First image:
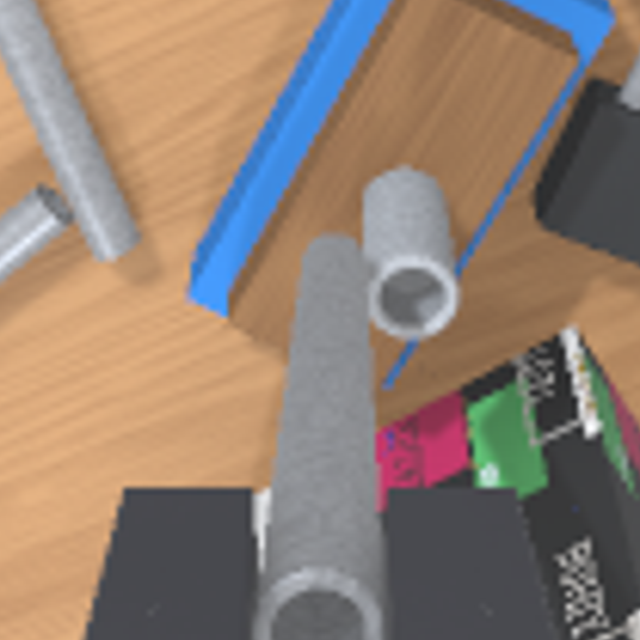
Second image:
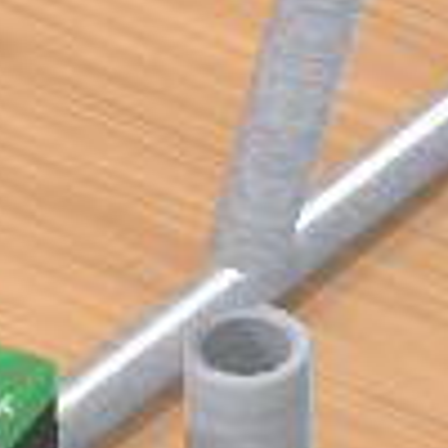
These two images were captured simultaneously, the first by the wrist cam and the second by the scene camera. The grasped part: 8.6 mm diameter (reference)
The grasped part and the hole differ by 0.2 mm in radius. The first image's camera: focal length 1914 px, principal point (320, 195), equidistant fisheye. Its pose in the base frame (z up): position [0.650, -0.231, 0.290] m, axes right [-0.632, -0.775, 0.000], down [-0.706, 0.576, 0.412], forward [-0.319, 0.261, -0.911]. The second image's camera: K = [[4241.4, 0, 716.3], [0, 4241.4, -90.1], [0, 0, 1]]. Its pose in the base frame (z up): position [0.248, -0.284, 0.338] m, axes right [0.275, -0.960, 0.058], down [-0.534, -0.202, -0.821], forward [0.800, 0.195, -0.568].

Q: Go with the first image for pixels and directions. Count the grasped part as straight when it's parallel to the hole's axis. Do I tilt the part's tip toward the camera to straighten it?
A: Yes.

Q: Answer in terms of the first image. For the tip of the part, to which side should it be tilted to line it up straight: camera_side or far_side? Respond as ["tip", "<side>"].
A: ["tip", "camera_side"]

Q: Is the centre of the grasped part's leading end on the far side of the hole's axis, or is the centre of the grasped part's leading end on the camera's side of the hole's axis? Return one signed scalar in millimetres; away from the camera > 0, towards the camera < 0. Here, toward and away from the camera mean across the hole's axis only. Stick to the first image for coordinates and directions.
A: -6.7

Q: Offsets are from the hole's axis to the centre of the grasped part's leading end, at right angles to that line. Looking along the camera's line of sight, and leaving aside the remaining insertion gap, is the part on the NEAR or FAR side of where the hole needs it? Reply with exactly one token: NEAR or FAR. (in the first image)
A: NEAR
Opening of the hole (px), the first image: (412, 299)
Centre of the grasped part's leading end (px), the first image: (334, 264)
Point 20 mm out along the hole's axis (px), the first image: (419, 372)
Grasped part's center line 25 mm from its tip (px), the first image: (332, 300)
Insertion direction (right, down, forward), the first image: [0.00, -0.41, 0.91]
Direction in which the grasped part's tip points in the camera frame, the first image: [0.01, -0.14, 0.99]
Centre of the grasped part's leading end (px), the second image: (246, 252)
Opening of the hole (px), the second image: (246, 341)
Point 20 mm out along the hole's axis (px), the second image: (245, 184)
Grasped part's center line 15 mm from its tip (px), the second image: (281, 126)
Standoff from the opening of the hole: 1.4 mm
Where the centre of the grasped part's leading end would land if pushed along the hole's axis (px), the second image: (246, 263)
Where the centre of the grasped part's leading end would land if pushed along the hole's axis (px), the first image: (333, 260)

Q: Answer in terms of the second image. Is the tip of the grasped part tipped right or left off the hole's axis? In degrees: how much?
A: 14 degrees left

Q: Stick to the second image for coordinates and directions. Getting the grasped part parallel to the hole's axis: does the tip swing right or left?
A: Right

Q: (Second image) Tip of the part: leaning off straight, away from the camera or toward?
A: Toward
